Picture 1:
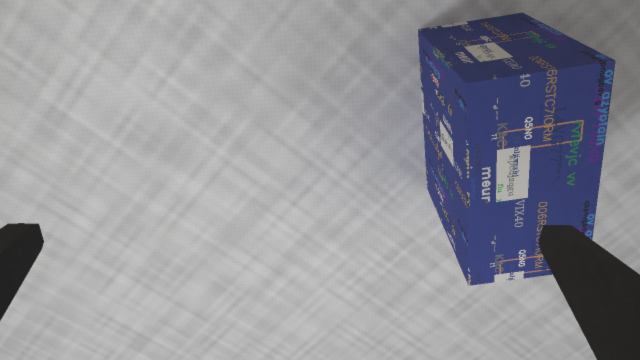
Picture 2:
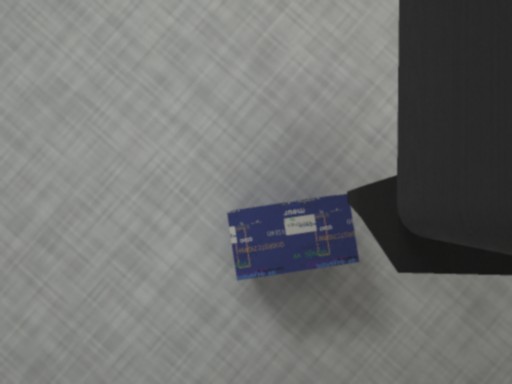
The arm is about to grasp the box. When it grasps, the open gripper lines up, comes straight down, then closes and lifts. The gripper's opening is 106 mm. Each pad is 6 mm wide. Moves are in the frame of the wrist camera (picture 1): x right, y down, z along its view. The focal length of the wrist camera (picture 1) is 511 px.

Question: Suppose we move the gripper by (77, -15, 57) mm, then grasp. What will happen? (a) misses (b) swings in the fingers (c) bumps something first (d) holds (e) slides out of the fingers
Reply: a

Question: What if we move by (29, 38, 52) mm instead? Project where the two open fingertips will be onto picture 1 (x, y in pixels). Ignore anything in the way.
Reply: (226, 337) and (561, 336)

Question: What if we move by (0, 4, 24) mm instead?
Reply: (92, 240) and (501, 241)
